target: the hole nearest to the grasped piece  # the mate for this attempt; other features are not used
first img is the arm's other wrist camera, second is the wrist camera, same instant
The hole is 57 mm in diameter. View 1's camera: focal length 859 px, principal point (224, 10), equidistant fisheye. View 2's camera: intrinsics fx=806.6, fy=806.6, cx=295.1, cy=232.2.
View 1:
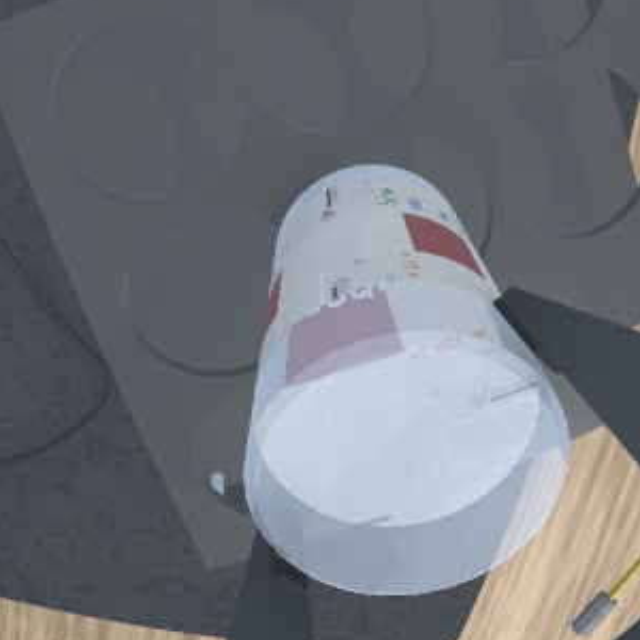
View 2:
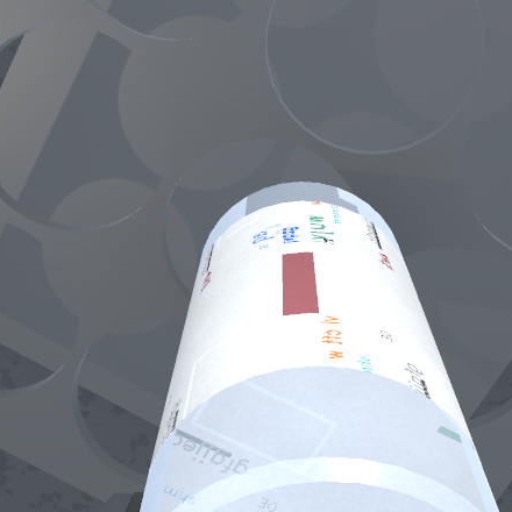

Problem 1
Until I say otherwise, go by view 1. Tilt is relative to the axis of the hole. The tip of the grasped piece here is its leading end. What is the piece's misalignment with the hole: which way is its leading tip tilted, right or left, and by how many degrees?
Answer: Right, 6 degrees
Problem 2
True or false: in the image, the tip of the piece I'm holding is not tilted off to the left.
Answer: True
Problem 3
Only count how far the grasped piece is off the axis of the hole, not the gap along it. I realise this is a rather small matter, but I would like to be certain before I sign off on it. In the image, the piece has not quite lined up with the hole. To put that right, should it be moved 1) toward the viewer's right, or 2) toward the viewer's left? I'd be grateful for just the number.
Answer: 1
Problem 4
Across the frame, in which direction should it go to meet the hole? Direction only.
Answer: right
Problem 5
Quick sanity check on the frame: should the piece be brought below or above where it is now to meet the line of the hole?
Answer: Above
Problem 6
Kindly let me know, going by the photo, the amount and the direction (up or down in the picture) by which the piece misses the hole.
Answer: Down, 4.3 mm
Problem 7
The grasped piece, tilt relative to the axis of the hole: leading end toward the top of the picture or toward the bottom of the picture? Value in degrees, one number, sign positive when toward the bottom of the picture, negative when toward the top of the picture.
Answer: 0
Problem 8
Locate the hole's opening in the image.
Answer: (404, 226)
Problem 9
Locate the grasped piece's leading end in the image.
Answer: (369, 253)
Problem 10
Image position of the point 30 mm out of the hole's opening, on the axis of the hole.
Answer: (427, 257)
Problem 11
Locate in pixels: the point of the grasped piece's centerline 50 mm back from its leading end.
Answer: (381, 320)
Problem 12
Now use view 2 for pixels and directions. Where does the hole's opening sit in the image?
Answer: (262, 239)
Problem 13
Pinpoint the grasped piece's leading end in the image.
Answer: (301, 276)
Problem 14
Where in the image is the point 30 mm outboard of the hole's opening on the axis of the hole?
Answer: (249, 273)
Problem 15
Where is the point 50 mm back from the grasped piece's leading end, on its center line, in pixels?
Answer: (307, 371)
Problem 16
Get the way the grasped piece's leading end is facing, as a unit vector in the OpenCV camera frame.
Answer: [-0.02, -0.35, 0.94]
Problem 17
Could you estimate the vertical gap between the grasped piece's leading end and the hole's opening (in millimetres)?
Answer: 11.3 mm
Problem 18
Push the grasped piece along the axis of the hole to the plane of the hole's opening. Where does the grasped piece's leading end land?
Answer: (303, 263)
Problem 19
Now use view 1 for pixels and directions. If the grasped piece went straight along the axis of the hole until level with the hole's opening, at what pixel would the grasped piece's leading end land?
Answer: (362, 241)
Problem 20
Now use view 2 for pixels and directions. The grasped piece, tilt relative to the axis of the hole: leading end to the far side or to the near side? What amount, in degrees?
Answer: Near side, 3°
